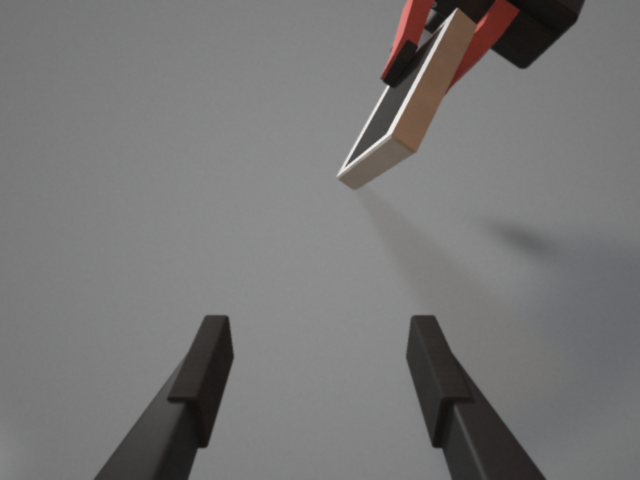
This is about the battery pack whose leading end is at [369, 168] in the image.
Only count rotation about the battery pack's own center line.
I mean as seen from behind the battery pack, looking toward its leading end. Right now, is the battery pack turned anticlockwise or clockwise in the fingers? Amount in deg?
9° anticlockwise
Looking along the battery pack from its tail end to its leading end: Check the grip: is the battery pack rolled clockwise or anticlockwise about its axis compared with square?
anticlockwise
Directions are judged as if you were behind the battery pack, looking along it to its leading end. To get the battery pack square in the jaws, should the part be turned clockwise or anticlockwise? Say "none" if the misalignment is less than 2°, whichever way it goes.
clockwise
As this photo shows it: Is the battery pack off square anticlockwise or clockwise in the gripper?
clockwise
